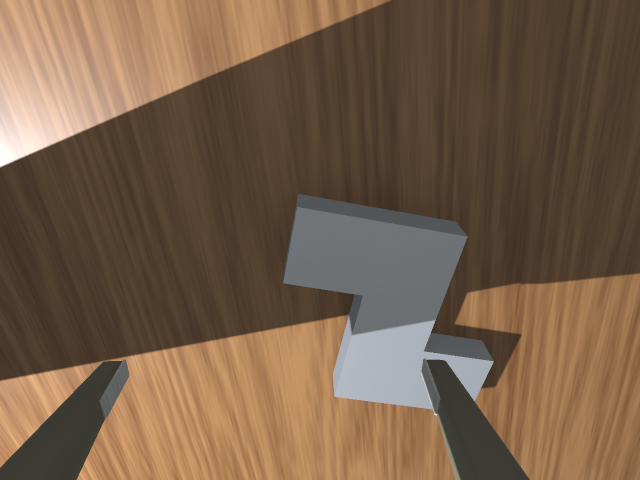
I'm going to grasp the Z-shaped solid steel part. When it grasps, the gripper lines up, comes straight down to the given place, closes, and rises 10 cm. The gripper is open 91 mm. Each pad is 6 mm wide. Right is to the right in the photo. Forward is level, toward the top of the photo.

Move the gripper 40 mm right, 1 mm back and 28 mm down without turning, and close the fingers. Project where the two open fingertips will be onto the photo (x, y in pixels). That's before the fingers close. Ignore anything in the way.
[266, 315] and [508, 314]

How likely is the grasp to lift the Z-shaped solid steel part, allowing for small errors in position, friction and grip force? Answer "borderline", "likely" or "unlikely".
likely

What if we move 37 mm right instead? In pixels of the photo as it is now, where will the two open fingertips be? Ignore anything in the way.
[249, 364] and [539, 363]

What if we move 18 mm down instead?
[148, 329] and [409, 329]

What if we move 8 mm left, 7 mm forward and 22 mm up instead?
[54, 409] and [414, 407]

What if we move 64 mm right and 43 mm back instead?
[333, 458] and [584, 455]

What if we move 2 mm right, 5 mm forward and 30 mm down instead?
[164, 300] and [410, 300]

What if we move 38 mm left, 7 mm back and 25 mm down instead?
[54, 335] and [301, 335]
